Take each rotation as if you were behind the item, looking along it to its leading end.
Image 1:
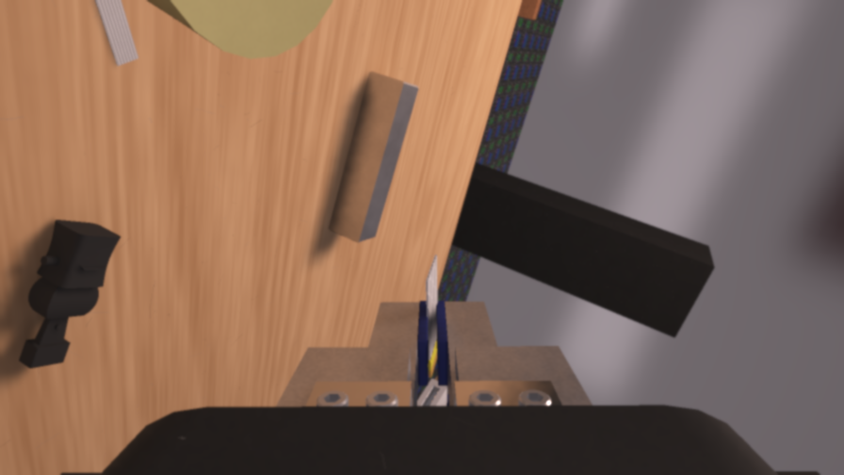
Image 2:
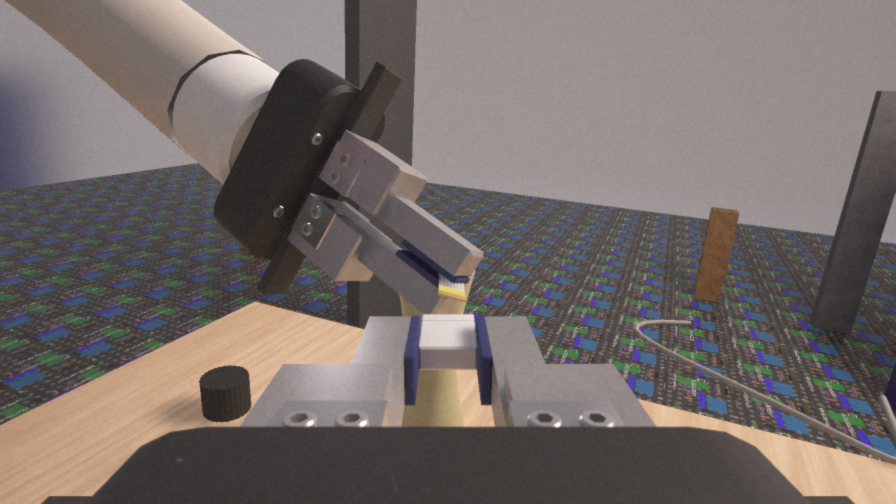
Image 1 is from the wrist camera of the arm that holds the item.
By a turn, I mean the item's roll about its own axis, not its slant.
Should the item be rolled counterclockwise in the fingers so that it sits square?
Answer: yes

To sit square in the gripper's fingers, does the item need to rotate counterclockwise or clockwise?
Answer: counterclockwise

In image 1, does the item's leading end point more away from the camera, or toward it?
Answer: away
